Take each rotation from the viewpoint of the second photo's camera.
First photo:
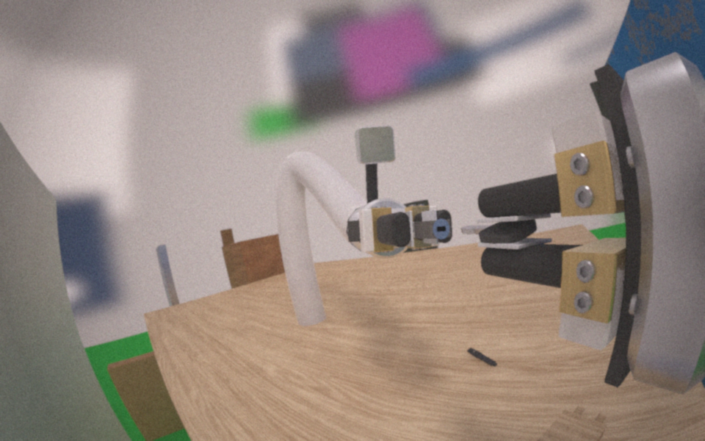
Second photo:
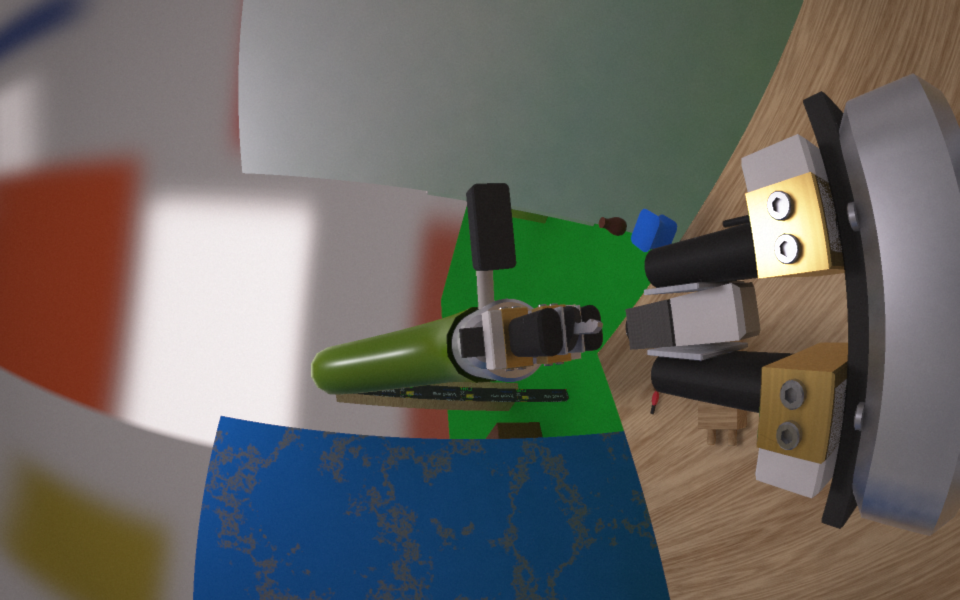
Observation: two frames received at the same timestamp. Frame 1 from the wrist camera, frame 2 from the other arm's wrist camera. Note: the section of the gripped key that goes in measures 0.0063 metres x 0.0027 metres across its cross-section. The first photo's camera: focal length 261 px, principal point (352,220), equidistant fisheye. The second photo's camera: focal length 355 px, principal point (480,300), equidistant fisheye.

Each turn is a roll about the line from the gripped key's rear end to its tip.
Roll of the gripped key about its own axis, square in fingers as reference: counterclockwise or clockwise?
clockwise
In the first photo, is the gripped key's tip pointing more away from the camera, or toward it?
away
